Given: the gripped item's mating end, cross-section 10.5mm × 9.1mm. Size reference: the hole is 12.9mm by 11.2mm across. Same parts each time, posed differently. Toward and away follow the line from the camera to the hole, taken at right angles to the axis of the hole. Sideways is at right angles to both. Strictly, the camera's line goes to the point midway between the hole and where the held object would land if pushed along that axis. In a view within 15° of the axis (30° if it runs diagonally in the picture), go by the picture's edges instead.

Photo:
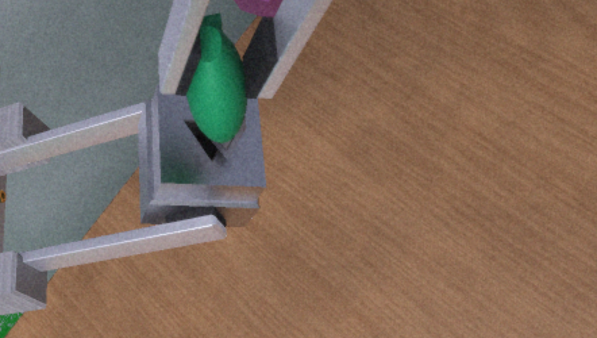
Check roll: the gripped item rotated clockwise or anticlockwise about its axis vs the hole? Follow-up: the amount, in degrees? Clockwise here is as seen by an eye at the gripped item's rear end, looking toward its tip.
0°
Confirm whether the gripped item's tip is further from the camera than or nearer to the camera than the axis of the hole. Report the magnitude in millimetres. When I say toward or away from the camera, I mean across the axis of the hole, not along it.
1 mm nearer
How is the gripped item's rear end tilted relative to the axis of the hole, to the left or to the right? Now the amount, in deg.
21° left
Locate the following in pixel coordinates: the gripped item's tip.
(226, 141)
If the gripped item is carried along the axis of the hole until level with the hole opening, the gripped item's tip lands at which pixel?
(224, 146)

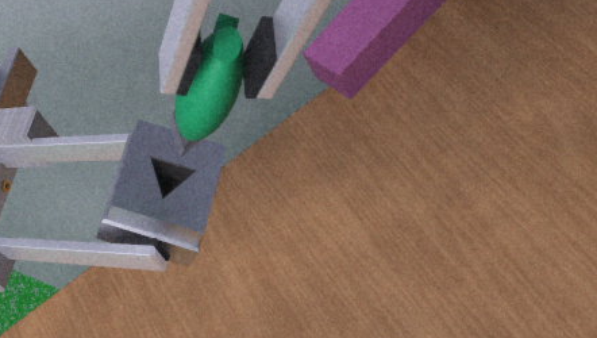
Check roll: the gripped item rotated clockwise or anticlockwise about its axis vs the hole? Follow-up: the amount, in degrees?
0°
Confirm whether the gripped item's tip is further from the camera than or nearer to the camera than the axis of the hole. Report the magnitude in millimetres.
0 mm
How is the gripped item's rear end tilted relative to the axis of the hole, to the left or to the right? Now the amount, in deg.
0°
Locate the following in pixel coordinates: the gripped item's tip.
(185, 139)
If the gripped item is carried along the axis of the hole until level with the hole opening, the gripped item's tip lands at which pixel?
(170, 173)

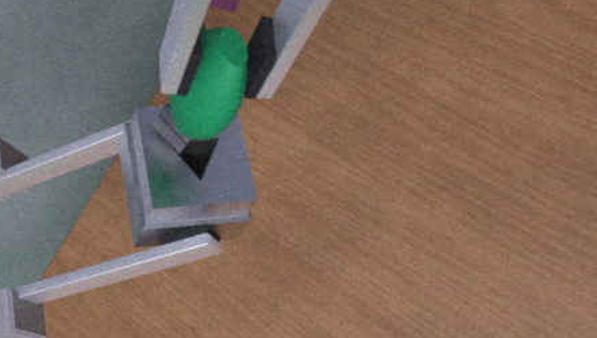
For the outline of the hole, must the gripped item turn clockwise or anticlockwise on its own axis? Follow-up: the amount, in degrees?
6° clockwise
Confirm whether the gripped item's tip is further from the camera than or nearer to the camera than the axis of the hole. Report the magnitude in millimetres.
2 mm further
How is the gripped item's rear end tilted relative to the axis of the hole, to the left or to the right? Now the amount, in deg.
7° right
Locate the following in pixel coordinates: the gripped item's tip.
(173, 133)
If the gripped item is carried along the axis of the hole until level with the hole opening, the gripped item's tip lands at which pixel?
(172, 135)

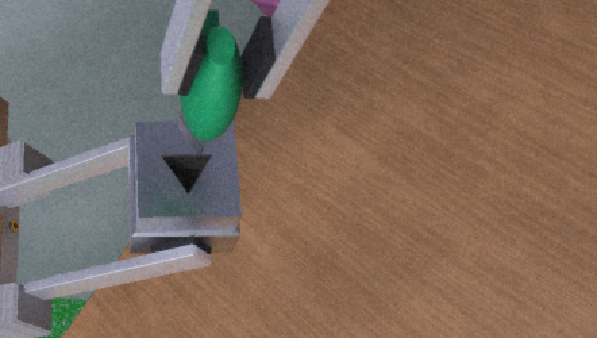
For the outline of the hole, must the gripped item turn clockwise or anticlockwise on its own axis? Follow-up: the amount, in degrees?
0°
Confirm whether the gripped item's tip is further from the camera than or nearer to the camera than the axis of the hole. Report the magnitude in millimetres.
4 mm further
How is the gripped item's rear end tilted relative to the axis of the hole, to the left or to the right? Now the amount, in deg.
0°
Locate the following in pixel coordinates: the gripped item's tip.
(198, 137)
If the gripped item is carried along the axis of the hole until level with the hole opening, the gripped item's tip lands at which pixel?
(193, 155)

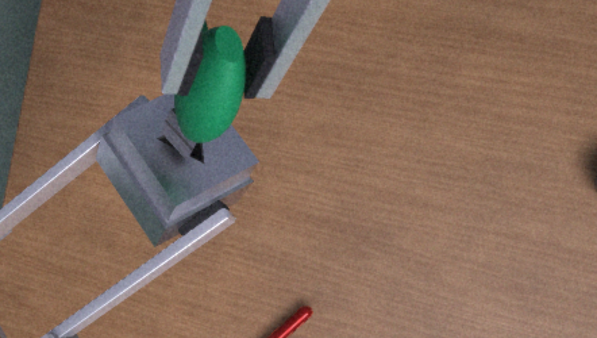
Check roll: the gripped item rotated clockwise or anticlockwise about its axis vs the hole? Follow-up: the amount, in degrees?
23° clockwise
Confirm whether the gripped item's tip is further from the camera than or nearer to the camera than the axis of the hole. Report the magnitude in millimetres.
3 mm nearer
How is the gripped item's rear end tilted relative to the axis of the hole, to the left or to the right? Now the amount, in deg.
0°
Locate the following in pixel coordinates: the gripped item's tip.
(181, 140)
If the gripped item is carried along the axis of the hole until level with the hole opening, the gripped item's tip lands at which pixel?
(179, 145)

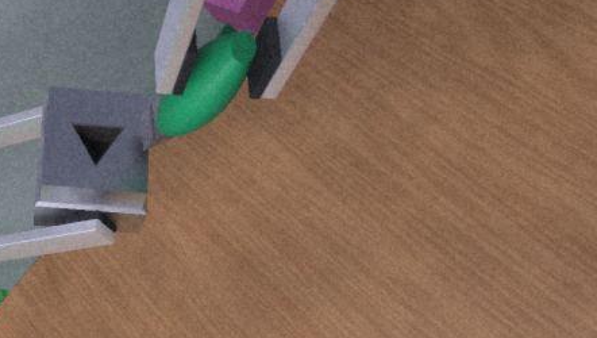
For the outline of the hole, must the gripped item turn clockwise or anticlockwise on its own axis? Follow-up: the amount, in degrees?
24° anticlockwise
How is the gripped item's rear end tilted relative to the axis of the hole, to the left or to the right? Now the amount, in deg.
19° right
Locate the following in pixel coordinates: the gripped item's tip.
(151, 135)
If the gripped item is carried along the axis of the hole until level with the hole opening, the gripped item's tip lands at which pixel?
(149, 142)

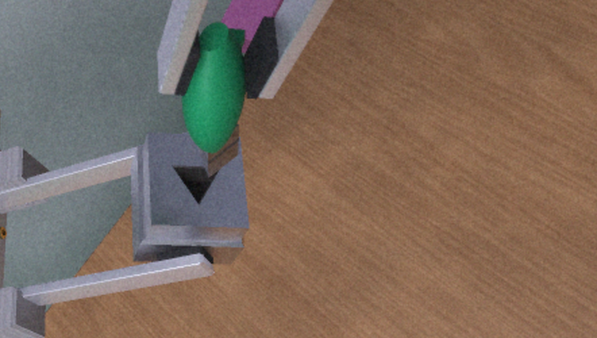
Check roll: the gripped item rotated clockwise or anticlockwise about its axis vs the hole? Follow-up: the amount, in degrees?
20° clockwise
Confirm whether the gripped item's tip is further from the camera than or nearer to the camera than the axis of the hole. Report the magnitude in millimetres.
4 mm nearer
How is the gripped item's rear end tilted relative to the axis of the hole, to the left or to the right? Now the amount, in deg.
18° left
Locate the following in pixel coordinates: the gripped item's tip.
(214, 161)
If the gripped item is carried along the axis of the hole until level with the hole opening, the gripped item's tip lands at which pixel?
(198, 192)
